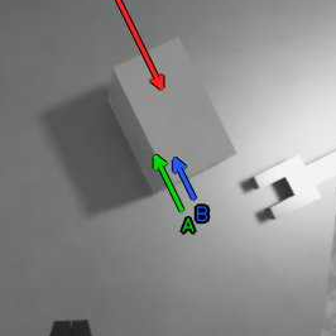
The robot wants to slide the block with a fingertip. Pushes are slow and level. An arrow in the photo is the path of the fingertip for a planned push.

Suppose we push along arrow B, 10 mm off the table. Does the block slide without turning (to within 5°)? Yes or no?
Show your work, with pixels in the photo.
The push goes from [193, 198] to [175, 159].
In the photo, it goes mostly up.
The center of mass is at [165, 123]. Projected to the push's height, it's at [160, 130].
The push's line passes through the center of mass.
Pushing up, through the center of mass, slides it with almost no turn.
Answer: Yes
